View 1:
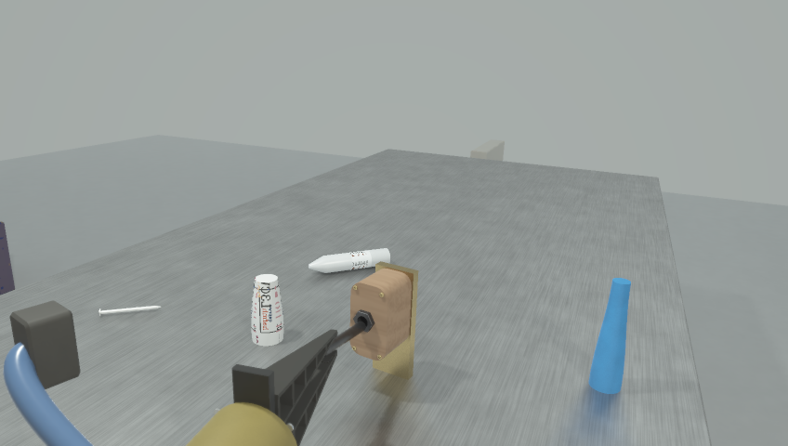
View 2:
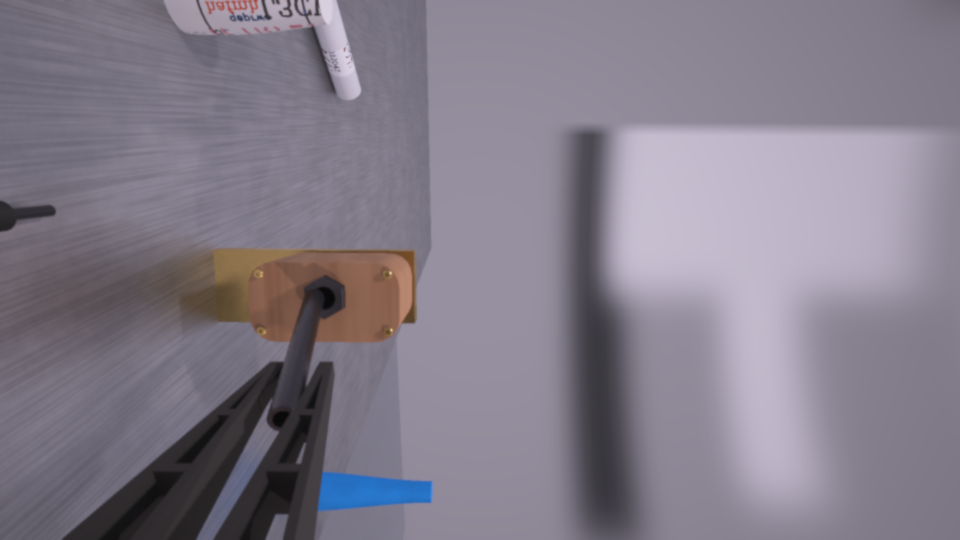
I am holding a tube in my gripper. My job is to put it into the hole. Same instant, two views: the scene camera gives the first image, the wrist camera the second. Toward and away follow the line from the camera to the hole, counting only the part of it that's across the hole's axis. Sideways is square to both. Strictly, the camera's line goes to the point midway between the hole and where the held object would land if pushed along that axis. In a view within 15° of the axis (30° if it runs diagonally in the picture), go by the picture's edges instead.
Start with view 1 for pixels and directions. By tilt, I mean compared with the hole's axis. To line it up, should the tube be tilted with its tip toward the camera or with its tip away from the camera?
Tilt it 17° with its tip toward the camera.

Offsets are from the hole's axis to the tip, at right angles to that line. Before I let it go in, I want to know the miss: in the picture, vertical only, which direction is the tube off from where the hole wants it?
Down

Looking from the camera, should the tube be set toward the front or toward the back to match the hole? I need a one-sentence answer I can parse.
It should be set toward the front.

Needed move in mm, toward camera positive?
3 mm
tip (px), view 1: (361, 326)
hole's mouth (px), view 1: (362, 322)
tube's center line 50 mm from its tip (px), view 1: (338, 340)
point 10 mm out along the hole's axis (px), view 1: (356, 326)
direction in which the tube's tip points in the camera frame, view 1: [0.30, -0.06, 0.95]
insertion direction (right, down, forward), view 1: [0.51, -0.23, 0.83]
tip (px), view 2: (314, 298)
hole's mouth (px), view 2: (323, 298)
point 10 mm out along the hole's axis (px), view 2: (316, 302)
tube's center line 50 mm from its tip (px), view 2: (300, 350)
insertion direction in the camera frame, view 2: [0.00, -0.14, 0.99]
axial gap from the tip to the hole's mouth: 1 mm
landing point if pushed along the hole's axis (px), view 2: (315, 297)
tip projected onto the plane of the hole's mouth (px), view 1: (362, 325)

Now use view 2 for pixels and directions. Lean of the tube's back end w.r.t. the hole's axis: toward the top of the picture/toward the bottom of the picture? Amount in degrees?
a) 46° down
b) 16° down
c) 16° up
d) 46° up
b
